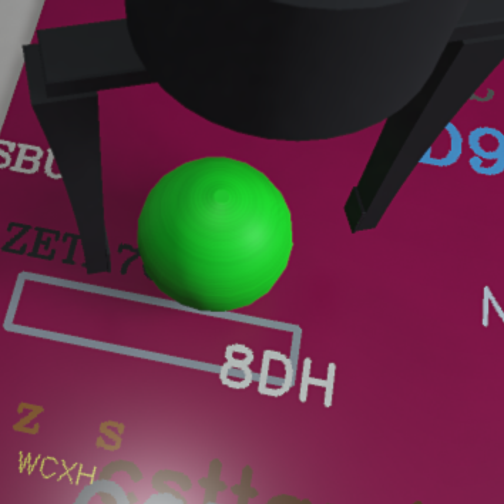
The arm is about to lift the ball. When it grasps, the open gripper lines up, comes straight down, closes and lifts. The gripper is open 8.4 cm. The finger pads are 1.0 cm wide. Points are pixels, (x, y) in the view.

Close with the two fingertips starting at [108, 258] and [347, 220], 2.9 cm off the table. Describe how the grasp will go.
It's held firmly, and lifts cleanly.
